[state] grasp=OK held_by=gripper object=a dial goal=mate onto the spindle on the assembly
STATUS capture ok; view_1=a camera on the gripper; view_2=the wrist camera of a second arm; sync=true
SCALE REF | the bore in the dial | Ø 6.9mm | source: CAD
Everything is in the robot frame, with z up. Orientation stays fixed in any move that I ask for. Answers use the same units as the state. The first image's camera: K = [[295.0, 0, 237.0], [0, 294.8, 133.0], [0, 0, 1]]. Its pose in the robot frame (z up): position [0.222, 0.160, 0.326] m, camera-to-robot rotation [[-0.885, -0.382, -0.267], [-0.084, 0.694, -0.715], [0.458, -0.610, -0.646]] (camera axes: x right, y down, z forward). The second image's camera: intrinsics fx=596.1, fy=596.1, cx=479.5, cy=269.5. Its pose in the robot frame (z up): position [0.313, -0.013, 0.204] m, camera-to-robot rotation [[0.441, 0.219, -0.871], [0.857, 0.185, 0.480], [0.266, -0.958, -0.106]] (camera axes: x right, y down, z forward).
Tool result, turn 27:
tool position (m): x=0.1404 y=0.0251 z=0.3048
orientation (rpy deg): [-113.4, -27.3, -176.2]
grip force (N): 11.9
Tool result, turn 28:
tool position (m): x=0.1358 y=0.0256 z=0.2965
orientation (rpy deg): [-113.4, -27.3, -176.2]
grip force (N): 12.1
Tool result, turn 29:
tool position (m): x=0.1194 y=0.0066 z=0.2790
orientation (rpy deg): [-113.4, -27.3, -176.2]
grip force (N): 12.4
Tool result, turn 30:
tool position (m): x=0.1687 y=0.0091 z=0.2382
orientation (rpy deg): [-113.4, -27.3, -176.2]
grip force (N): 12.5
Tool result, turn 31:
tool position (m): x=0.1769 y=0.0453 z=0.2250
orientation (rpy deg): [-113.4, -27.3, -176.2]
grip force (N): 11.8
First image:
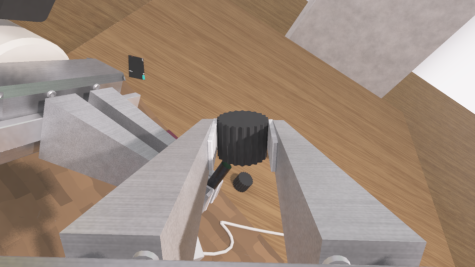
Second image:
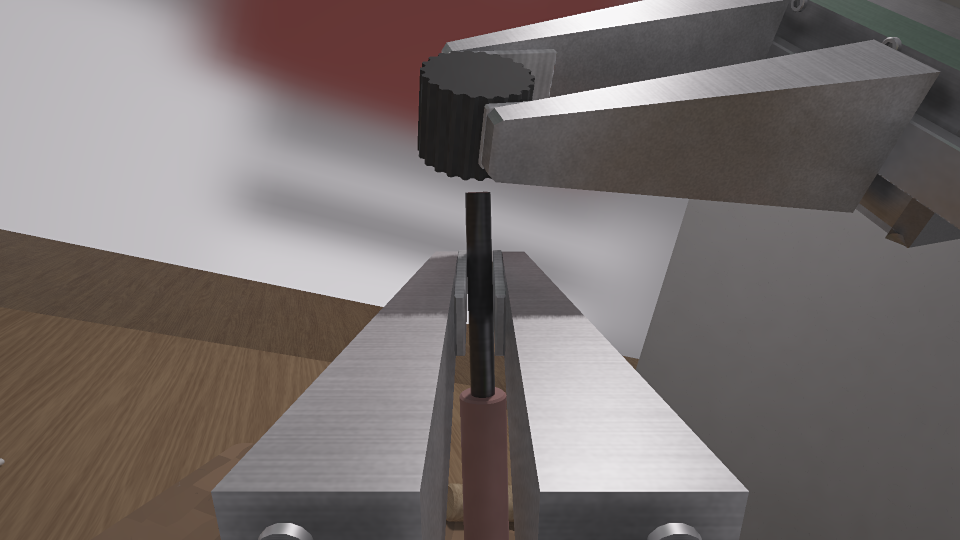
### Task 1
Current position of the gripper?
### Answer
x=0.1769 y=0.0453 z=0.2250
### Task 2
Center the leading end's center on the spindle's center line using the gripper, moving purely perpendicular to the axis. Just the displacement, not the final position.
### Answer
x=0.0037 y=0.0000 z=0.0003
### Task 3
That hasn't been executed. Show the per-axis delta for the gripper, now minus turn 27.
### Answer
x=0.0365 y=0.0202 z=-0.0798
